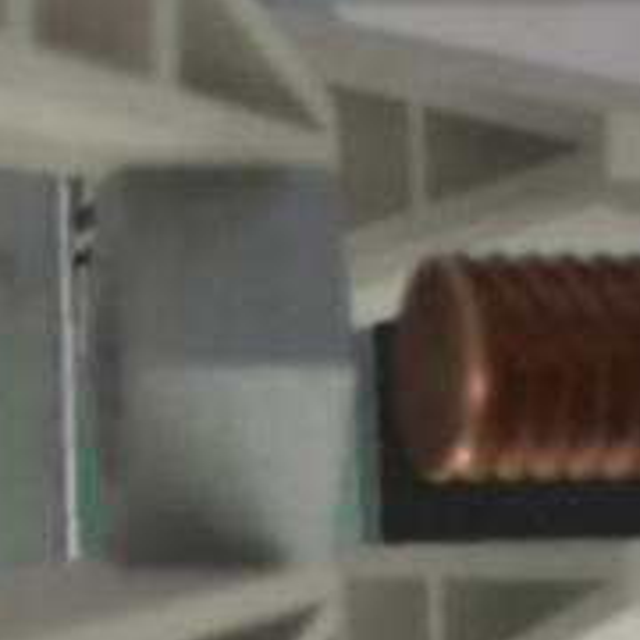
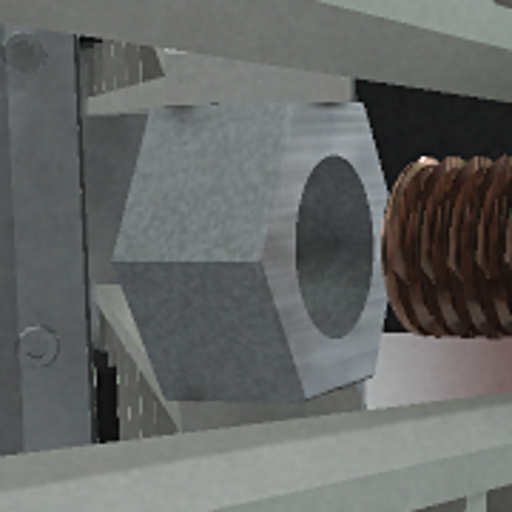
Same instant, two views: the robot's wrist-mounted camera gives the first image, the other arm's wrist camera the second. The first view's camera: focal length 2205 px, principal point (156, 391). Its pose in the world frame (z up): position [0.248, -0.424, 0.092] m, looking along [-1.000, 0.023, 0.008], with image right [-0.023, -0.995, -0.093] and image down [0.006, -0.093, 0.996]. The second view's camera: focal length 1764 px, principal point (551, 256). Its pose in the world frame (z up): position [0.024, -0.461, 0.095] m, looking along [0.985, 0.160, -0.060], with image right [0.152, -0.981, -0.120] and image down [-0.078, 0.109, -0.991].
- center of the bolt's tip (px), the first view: (428, 367)
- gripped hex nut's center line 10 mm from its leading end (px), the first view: (111, 367)
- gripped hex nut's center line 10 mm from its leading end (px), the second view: (202, 247)
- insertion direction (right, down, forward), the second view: [0.92, 0.01, -0.39]
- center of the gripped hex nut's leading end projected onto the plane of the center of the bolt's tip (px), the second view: (420, 247)
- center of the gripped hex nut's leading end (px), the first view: (309, 367)
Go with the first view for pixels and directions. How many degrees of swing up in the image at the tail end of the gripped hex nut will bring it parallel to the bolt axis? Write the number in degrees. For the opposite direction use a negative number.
0
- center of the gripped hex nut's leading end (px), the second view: (336, 247)
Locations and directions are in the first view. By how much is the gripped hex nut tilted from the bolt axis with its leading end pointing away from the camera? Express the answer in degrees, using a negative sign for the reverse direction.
-5
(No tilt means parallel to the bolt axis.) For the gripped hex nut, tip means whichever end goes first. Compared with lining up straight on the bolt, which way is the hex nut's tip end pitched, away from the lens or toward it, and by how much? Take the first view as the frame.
Toward the lens, 5°
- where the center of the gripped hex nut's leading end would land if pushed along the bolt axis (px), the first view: (428, 367)
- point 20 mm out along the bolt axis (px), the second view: (164, 245)
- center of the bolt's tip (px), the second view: (420, 247)
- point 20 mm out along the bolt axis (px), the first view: (39, 369)
